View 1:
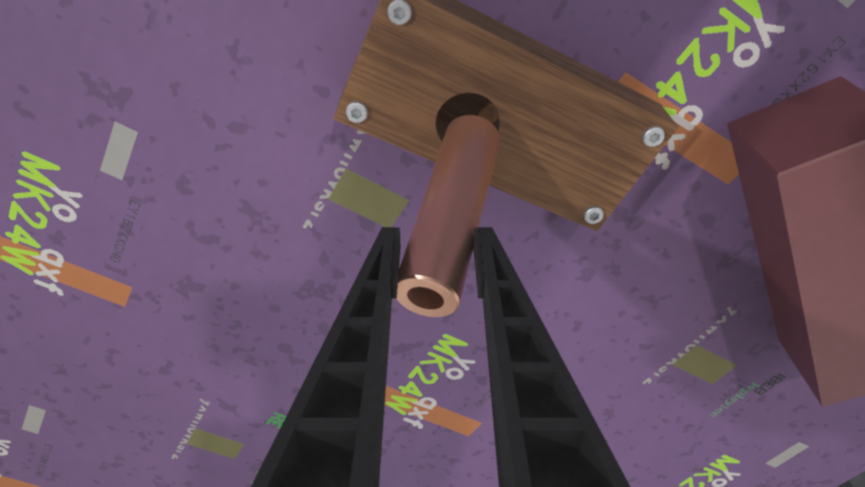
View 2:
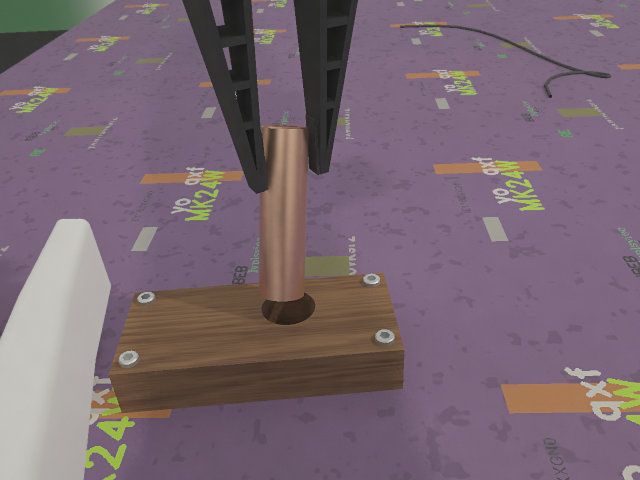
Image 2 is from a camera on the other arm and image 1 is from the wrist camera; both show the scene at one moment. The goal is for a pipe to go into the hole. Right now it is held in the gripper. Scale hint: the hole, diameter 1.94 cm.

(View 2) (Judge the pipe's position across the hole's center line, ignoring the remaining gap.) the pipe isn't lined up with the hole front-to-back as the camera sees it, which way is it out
back, away from the camera
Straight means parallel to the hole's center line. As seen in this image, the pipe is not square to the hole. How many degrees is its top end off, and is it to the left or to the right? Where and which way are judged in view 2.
7 degrees, to the right
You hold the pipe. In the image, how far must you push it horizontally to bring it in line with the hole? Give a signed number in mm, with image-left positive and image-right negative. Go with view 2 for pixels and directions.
-1.9 mm
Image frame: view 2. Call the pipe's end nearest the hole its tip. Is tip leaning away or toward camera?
toward
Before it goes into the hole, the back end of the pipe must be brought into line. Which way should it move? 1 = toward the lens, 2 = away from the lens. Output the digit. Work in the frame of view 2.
1
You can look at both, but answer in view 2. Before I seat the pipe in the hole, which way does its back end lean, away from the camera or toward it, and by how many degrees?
Away from the camera, by 18 degrees.
